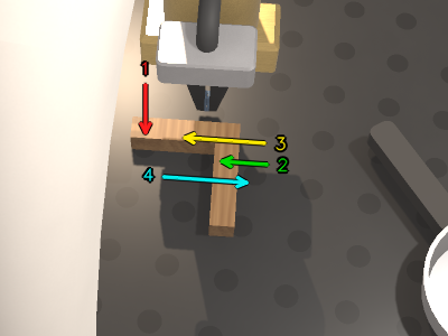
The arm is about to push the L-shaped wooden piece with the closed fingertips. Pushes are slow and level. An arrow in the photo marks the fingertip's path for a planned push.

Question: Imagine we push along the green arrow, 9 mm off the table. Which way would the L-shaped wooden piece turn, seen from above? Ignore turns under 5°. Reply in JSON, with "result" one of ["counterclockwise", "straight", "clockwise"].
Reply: {"result": "straight"}
